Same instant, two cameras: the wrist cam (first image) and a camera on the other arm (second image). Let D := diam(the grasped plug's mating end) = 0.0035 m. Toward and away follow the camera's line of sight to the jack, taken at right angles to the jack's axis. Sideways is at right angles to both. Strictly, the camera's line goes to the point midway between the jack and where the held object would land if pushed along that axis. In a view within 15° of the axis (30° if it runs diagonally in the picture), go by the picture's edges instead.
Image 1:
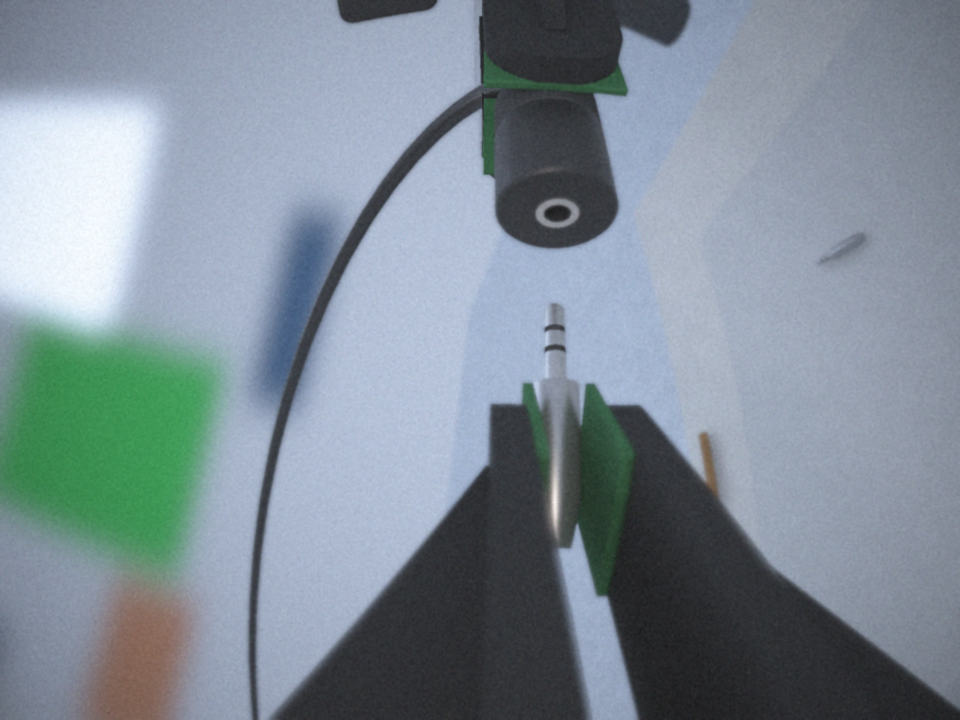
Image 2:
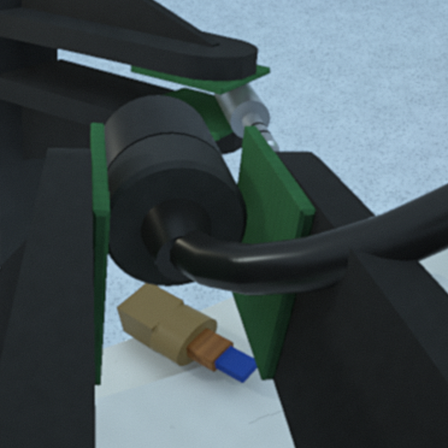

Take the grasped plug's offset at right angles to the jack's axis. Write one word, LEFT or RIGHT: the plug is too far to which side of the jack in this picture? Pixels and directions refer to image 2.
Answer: RIGHT

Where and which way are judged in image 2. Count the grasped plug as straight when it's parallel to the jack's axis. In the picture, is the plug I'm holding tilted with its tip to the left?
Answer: Yes

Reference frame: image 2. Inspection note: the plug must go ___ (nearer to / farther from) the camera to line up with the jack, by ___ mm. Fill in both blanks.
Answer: Nearer to, 11.4 mm
